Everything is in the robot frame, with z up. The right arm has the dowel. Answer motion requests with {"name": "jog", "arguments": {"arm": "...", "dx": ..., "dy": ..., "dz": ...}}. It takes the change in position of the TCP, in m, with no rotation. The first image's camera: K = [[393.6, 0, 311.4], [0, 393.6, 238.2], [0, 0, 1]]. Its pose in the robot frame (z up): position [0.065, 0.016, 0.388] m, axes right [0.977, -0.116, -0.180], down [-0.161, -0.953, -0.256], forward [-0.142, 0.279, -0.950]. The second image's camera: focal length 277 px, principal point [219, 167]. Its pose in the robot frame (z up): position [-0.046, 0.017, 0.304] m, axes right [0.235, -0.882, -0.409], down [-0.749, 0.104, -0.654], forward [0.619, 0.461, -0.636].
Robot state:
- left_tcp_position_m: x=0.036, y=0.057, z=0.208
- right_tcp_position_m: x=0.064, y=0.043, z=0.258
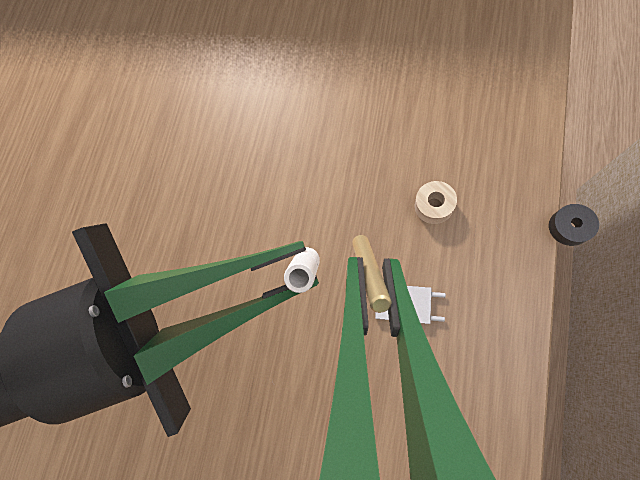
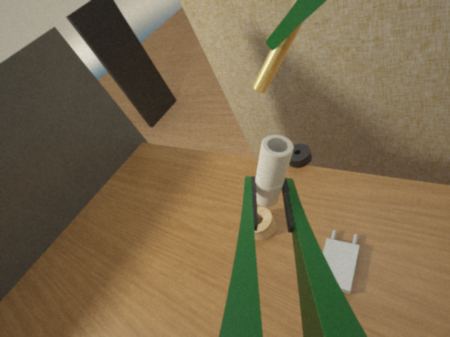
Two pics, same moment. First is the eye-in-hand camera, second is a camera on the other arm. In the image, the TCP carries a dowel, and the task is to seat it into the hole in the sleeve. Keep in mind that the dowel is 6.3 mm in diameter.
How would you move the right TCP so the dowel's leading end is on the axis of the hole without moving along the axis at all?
{"name": "jog", "arguments": {"arm": "right", "dx": -0.027, "dy": -0.011, "dz": -0.004}}
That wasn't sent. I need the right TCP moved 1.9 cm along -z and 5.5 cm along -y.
{"name": "jog", "arguments": {"arm": "right", "dx": 0.000, "dy": -0.055, "dz": -0.019}}
